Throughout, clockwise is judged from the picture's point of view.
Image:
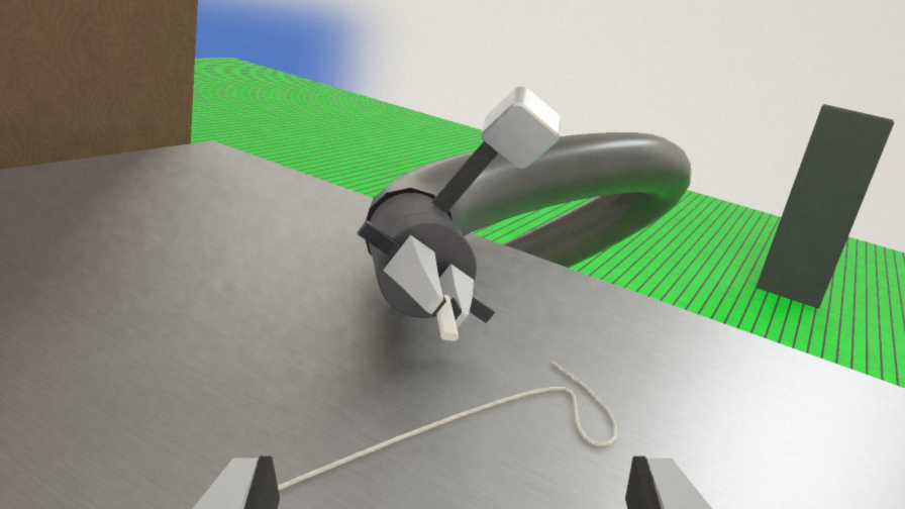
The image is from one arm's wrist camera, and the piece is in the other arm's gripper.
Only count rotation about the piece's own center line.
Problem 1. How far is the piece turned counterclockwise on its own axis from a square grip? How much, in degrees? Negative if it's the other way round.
29
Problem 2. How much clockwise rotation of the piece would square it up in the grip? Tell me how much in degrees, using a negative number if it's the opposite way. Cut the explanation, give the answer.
29
